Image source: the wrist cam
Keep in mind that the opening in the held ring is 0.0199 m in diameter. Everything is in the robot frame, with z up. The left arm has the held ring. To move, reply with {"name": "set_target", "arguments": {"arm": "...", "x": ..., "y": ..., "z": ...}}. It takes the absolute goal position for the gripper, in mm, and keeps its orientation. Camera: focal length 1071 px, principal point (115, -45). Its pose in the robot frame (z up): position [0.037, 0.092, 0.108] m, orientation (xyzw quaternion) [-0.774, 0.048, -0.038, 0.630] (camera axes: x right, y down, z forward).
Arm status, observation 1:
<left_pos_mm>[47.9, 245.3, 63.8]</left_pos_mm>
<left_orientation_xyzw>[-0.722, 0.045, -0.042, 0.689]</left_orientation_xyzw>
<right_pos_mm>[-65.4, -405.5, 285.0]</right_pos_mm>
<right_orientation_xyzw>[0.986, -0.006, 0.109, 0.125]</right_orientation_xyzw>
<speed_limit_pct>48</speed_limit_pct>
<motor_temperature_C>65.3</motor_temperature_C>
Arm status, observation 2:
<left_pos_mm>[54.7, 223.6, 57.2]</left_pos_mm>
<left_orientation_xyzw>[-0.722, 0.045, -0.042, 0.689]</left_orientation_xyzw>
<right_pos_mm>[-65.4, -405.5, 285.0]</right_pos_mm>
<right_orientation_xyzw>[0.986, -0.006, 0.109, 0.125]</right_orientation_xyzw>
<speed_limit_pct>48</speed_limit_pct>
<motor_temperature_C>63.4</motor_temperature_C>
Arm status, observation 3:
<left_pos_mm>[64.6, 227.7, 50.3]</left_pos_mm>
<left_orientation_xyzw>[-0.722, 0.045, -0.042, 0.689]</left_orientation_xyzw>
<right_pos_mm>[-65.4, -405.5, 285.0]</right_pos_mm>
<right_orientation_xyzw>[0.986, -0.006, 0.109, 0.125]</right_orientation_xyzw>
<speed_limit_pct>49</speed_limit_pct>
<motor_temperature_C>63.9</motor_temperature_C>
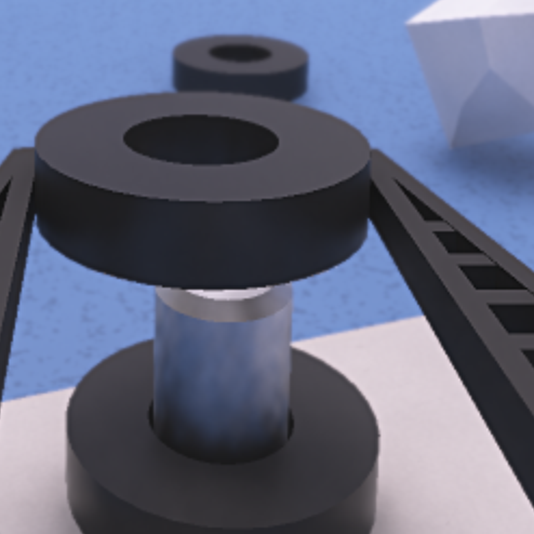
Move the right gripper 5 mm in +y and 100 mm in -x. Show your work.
Now at [-65.4, -405.5, 285.0]
Move by [-100.0, 5.0, 0.0]
x: -65.4 - 100.0 = -165.4
y: -405.5 + 5.0 = -400.5
z: 285.0 + 0.0 = 285.0
Answer: {"name": "set_target", "arguments": {"arm": "right", "x": -165.4, "y": -400.5, "z": 285.0}}
